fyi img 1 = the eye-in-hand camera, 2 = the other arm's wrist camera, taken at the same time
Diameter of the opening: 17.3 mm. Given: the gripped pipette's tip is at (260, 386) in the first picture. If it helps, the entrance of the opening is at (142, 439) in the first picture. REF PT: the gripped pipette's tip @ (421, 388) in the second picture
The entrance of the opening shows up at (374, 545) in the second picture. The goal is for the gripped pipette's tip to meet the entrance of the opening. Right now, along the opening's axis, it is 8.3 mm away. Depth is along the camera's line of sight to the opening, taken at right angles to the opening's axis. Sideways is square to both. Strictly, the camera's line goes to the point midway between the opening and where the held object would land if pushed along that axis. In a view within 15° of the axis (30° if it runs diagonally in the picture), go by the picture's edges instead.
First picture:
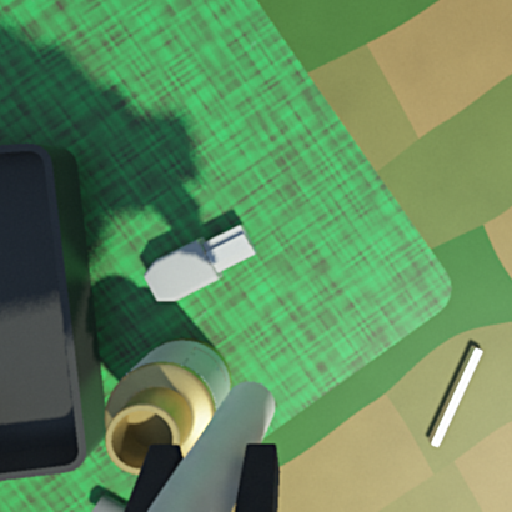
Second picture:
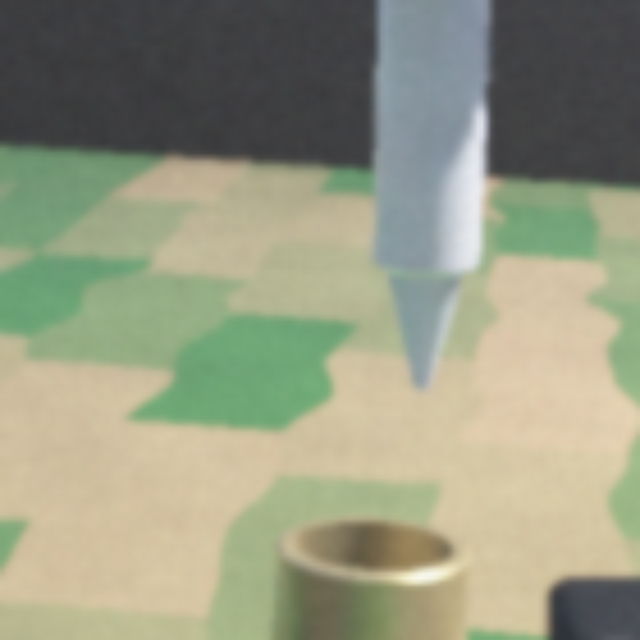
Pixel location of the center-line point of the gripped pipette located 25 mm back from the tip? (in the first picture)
(243, 418)

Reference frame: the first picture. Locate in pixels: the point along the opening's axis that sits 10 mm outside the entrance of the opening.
(131, 453)

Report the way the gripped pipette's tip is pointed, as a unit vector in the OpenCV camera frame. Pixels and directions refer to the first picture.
[-0.05, -0.05, 1.00]

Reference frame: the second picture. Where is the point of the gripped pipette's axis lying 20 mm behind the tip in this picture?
(426, 232)

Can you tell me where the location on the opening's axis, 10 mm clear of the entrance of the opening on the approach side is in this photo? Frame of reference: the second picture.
(379, 455)

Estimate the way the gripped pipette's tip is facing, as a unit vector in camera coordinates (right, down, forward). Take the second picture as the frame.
[-0.03, 0.97, 0.26]

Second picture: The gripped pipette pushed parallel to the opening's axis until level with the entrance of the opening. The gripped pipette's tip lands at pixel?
(417, 452)

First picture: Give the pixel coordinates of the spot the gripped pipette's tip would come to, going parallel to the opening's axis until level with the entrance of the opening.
(263, 377)

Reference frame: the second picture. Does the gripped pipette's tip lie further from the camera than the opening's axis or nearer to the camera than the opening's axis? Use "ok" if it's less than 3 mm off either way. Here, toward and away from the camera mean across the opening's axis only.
Further

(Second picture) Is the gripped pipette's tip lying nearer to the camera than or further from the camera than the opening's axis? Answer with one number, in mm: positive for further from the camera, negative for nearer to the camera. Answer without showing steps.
38.7

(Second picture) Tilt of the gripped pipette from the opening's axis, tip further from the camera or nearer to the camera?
Further

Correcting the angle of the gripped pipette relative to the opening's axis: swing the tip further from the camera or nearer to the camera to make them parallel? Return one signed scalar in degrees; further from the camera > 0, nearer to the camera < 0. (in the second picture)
-2.8

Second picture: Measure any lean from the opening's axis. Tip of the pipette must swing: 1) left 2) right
1

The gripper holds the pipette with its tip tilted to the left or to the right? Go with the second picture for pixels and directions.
The tip is tilted to the right.

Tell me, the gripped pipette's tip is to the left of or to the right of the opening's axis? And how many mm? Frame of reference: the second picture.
4.4 mm right
